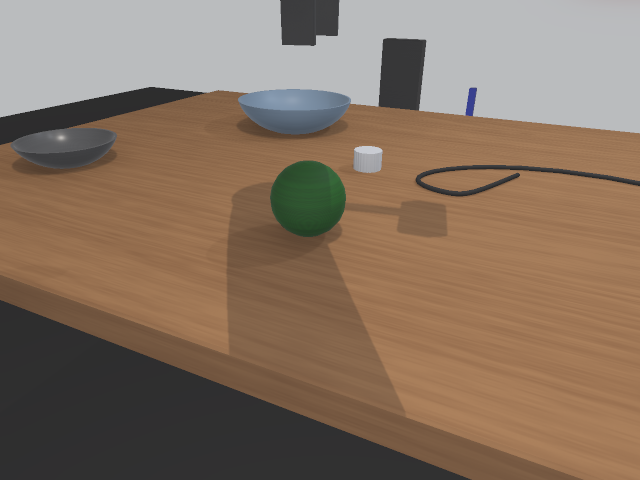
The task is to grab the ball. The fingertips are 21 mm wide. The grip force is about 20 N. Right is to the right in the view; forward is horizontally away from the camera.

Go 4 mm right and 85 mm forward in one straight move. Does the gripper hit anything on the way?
No.
